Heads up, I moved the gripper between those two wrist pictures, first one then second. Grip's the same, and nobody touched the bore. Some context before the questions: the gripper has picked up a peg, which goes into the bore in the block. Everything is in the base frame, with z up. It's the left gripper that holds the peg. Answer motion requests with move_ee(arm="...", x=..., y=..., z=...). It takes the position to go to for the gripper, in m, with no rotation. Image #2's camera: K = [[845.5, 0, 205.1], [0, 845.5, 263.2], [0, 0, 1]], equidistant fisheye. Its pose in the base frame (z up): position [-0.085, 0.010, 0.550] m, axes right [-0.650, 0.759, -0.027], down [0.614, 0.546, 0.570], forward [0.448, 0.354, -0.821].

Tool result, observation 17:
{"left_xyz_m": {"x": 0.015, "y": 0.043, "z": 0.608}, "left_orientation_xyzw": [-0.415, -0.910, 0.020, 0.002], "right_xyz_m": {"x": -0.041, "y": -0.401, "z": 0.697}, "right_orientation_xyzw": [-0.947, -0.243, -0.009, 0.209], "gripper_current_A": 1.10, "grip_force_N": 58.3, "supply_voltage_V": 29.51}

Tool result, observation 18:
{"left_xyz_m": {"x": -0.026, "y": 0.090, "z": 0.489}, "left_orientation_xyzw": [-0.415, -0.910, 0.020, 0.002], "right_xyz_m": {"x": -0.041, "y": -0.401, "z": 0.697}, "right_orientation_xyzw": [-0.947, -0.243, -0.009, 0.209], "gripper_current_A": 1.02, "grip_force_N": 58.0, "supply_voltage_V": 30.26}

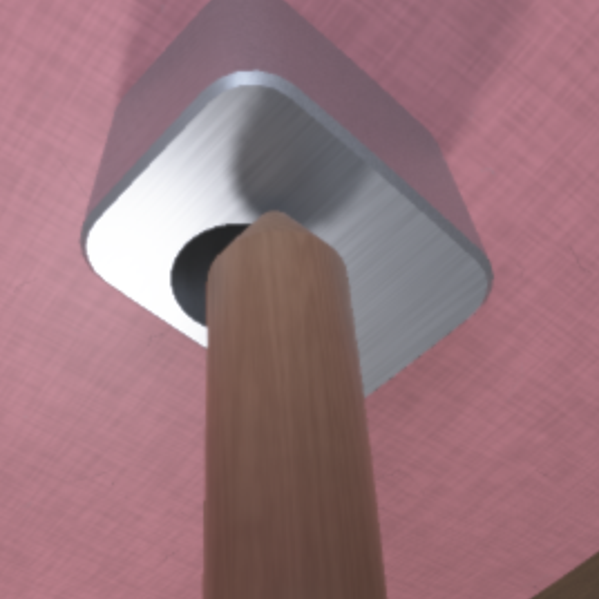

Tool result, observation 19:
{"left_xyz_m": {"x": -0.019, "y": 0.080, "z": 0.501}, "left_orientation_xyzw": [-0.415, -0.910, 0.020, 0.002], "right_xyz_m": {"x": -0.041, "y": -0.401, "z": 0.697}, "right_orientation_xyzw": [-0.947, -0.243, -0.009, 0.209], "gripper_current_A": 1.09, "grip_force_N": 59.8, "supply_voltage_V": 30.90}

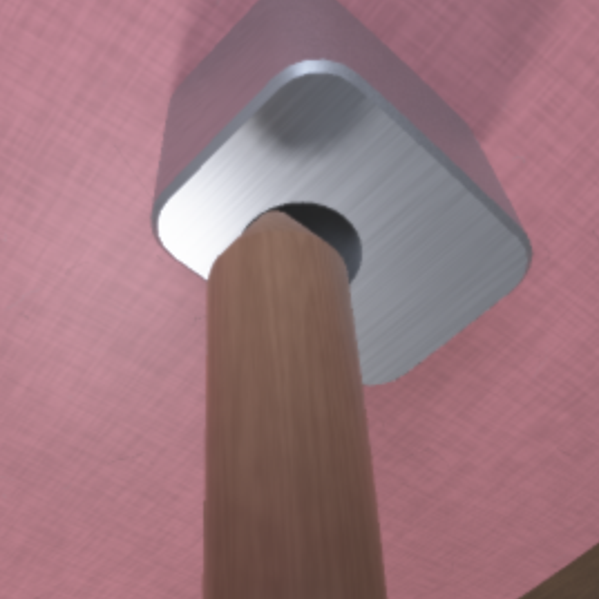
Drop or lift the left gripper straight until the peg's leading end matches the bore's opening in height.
move_ee(arm="left", x=-0.019, y=0.080, z=0.487)
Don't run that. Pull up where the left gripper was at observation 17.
{"x": 0.015, "y": 0.043, "z": 0.608}
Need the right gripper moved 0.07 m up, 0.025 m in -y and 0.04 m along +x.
move_ee(arm="right", x=-0.001, y=-0.426, z=0.767)
